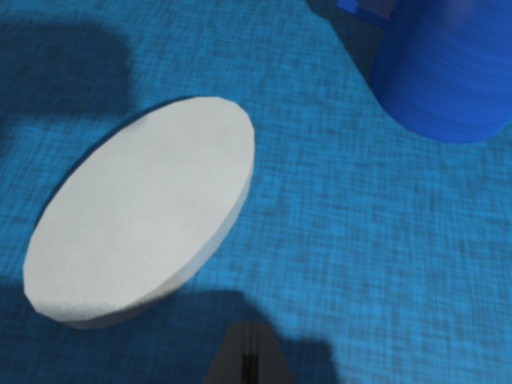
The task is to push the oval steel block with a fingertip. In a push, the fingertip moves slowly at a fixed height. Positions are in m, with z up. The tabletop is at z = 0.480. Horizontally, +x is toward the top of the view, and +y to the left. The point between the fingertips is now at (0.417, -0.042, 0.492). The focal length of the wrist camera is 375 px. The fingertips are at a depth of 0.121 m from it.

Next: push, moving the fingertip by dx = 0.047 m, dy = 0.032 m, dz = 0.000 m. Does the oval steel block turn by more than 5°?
No

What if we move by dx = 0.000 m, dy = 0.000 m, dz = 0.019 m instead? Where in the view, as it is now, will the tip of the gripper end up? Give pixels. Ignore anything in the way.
(251, 335)
